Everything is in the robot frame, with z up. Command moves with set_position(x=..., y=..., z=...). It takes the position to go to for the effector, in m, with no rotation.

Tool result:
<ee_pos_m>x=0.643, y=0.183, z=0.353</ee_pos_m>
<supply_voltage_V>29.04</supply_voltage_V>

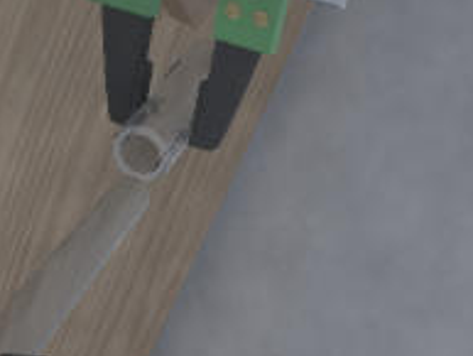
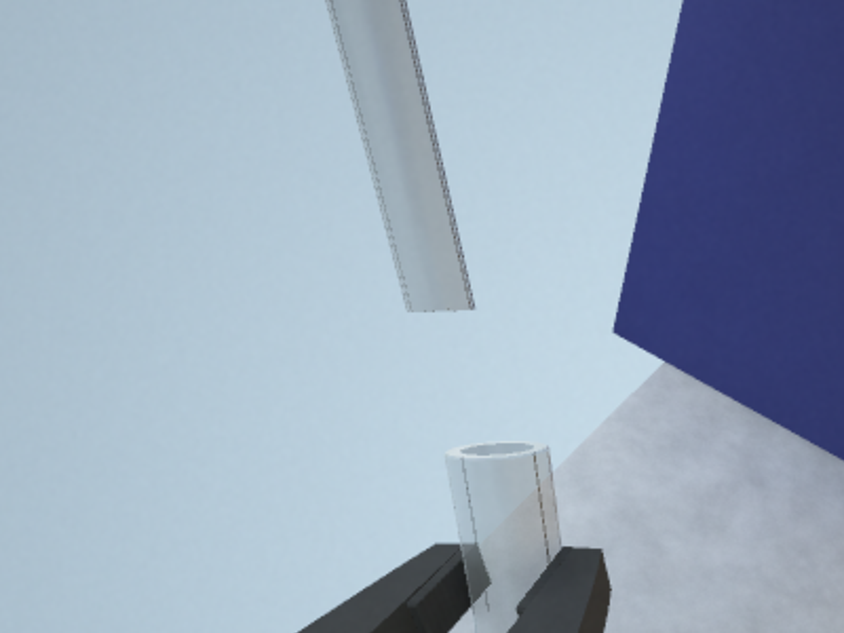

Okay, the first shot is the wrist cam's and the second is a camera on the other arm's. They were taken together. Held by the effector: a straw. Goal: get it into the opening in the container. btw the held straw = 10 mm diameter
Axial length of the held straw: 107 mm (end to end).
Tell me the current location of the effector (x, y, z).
x=0.643, y=0.183, z=0.353

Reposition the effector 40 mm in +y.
set_position(x=0.643, y=0.223, z=0.353)
